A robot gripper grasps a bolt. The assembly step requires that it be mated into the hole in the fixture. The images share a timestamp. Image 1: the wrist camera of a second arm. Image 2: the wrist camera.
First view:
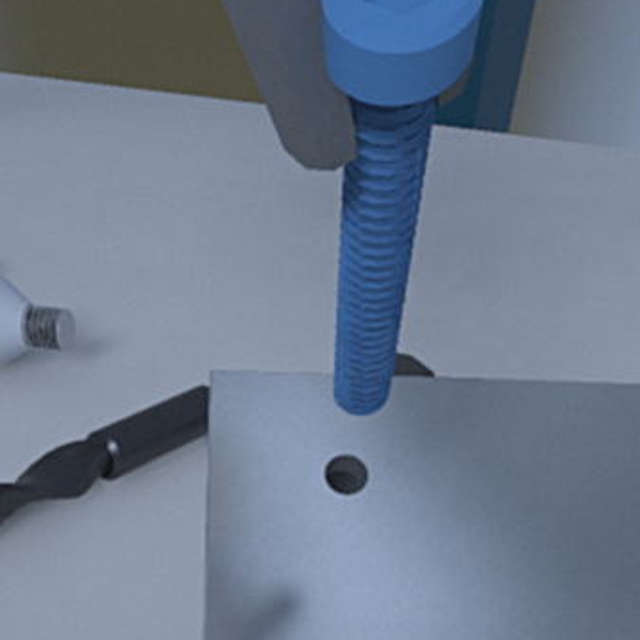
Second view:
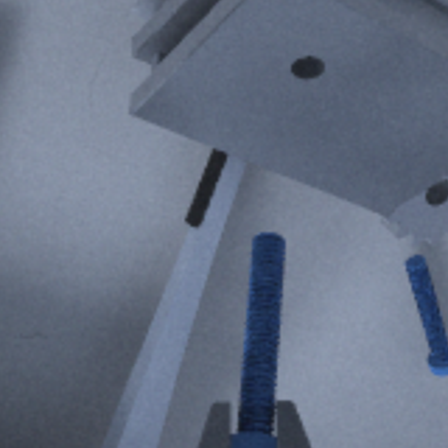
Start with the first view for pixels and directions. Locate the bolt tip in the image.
(361, 392)
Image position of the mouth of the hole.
(346, 474)
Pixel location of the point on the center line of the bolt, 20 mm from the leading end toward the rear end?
(375, 254)
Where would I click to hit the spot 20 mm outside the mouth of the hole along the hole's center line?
(373, 400)
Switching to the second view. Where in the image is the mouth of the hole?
(307, 68)
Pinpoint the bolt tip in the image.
(269, 240)
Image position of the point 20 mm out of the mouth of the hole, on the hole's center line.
(313, 157)
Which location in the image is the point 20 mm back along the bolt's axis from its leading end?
(261, 341)
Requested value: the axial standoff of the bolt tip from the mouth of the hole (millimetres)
34.6
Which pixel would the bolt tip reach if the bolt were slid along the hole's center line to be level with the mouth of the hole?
(263, 82)
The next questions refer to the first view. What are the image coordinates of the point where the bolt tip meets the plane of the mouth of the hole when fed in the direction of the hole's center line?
(317, 525)
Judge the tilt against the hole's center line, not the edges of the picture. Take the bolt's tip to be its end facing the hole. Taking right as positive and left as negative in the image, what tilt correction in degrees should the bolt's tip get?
-7°
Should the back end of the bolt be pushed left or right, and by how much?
Right, 7°
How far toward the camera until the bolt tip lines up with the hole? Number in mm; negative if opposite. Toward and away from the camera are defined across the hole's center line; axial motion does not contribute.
-9.0
